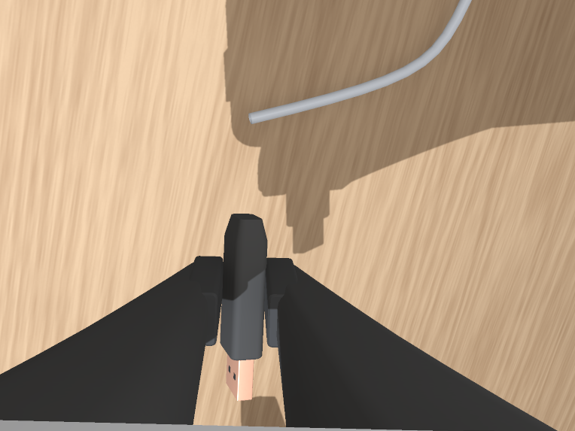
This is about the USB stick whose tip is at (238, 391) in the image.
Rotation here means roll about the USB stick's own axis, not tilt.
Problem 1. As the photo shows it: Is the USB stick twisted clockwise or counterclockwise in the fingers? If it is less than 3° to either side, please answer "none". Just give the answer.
counterclockwise

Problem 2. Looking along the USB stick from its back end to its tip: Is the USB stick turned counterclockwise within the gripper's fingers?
yes

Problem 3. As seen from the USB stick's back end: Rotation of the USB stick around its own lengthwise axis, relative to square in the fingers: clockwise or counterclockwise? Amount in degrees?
17° counterclockwise
